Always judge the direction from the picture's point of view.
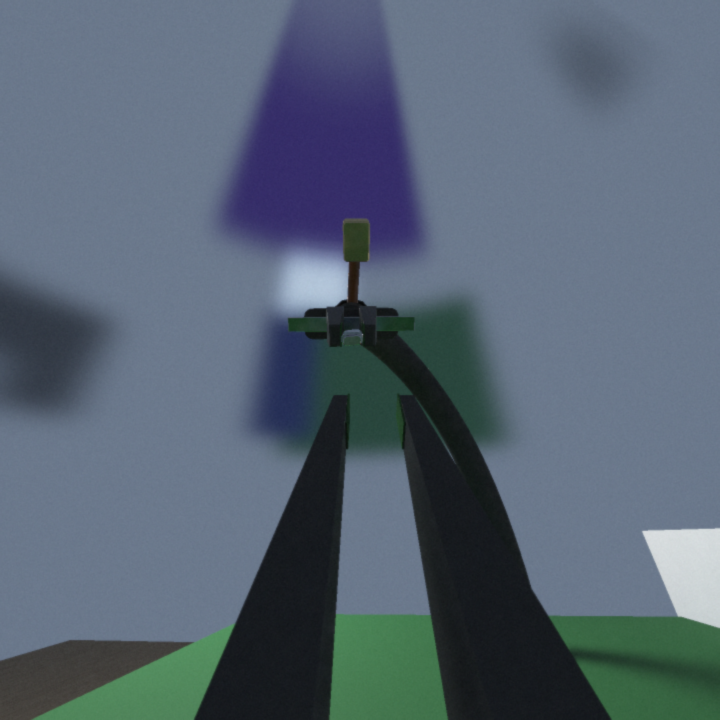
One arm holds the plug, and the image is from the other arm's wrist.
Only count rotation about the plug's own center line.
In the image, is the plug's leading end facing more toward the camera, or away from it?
toward
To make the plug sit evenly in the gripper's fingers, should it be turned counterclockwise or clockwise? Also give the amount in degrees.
clockwise, 6 degrees
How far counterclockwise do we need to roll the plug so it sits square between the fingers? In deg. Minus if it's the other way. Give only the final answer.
-6
